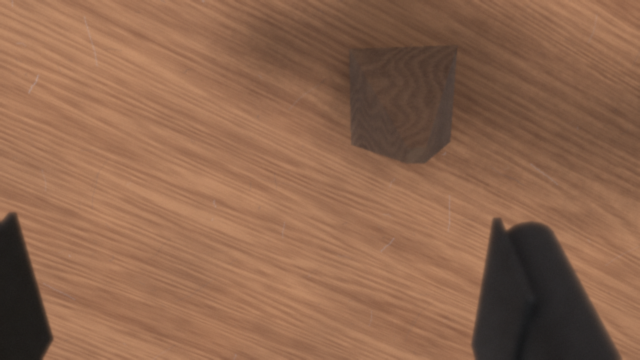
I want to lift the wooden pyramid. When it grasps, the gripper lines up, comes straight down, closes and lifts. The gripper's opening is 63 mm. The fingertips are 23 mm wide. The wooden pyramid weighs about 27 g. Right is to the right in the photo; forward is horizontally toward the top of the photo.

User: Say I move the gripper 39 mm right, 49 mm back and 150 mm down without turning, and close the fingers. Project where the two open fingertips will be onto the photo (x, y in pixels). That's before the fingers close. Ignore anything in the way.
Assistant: (323, 132) and (484, 133)

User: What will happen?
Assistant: It's held firmly, and lifts cleanly.
